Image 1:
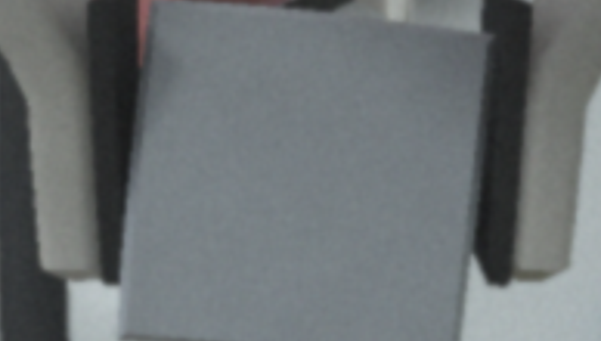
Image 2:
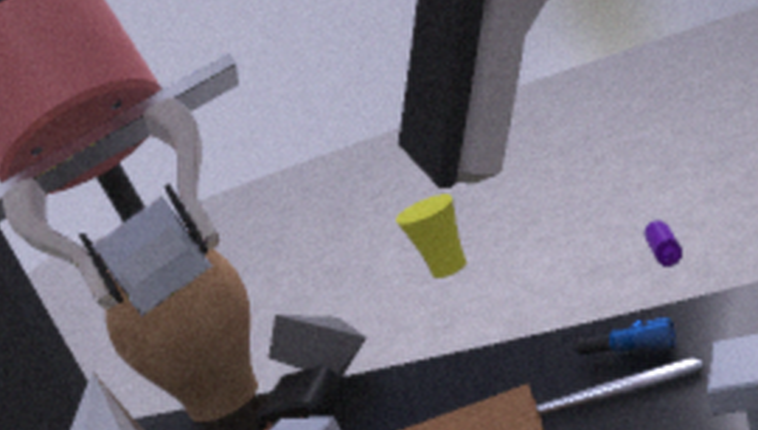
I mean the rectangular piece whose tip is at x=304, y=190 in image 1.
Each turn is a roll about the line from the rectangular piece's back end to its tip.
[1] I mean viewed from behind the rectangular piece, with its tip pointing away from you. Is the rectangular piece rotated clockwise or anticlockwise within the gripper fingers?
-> clockwise
